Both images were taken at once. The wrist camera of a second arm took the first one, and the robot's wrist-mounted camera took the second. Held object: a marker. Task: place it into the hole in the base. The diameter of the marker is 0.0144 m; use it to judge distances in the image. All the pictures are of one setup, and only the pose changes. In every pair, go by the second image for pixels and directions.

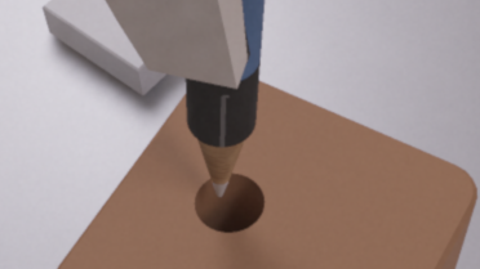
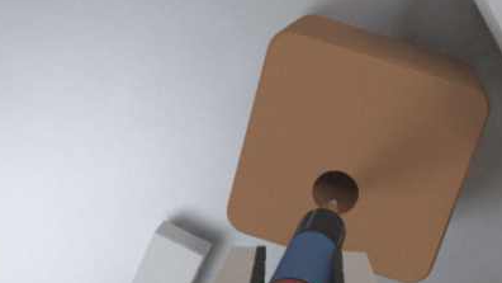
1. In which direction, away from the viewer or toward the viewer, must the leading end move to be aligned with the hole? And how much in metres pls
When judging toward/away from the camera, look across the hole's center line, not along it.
Toward, 0.0023 m
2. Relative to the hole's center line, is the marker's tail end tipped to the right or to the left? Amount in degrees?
Left, 1.8°
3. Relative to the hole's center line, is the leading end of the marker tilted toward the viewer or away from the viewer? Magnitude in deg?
Away, 3.3°
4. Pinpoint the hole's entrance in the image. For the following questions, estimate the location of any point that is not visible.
(335, 192)
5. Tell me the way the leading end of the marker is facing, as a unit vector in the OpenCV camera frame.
[0.10, -0.23, 0.97]

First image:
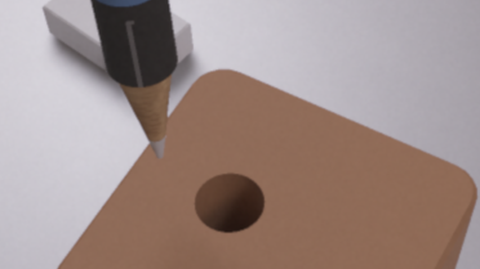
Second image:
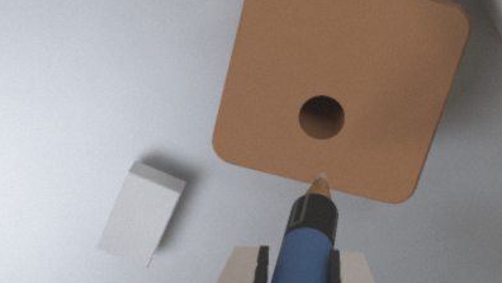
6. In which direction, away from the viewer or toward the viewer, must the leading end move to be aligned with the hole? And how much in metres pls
Toward, 0.0152 m
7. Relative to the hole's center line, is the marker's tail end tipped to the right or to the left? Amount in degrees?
Left, 5.3°
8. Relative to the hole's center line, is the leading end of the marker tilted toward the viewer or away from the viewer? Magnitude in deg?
Toward, 2.8°
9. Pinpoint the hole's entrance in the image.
(321, 117)
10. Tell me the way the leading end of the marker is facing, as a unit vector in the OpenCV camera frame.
[0.06, -0.40, 0.92]

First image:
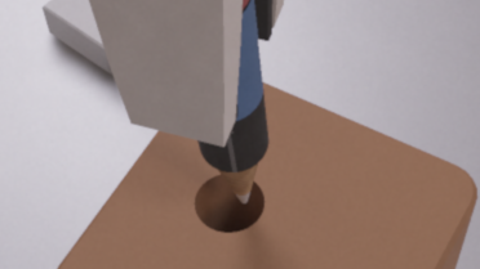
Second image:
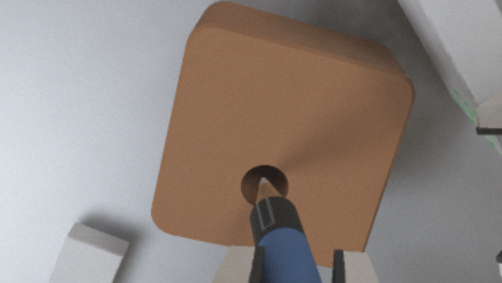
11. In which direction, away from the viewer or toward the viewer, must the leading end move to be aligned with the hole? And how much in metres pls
Away, 0.0034 m
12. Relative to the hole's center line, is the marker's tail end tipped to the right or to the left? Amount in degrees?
Right, 7.6°
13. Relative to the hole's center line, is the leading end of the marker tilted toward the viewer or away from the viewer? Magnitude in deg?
0.0°
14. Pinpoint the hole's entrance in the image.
(264, 186)
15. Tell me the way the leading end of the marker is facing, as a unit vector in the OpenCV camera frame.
[-0.22, -0.36, 0.91]

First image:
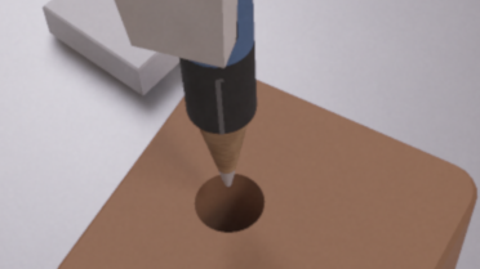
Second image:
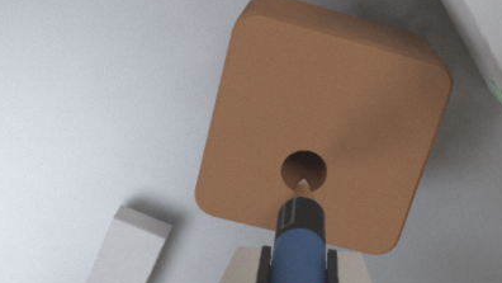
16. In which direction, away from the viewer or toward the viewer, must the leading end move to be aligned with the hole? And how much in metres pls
0.0000 m
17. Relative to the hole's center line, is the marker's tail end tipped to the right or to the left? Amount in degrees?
0.0°
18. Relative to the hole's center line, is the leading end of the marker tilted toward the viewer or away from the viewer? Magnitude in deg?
0.0°
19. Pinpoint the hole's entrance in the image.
(304, 171)
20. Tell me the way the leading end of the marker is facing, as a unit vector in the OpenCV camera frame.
[-0.04, -0.35, 0.93]

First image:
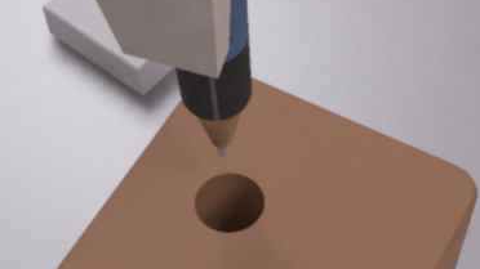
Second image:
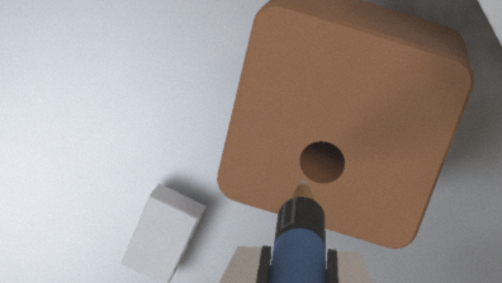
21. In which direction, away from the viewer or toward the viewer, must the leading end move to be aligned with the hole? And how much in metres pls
Toward, 0.0034 m
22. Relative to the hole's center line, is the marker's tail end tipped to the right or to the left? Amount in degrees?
Right, 6.7°
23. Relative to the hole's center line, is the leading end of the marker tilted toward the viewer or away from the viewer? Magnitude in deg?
Away, 3.9°
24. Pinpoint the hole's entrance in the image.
(322, 162)
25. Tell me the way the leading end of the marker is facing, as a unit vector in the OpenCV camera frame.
[-0.04, -0.35, 0.93]

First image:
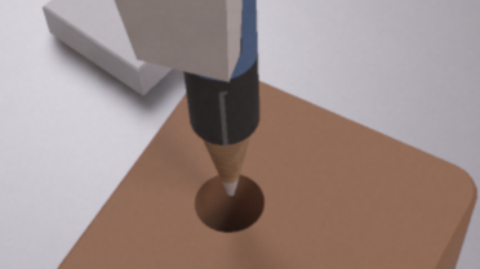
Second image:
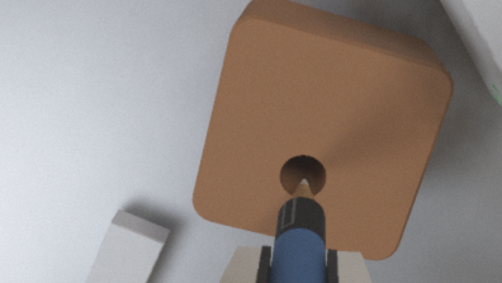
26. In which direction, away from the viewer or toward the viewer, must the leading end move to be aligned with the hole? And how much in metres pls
Away, 0.0007 m
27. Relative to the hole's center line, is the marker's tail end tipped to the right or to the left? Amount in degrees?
Left, 0.1°
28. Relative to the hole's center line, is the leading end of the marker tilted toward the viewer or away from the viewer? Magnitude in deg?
0.0°
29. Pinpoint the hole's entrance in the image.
(303, 176)
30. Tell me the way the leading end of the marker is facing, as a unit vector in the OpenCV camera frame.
[-0.04, -0.35, 0.94]
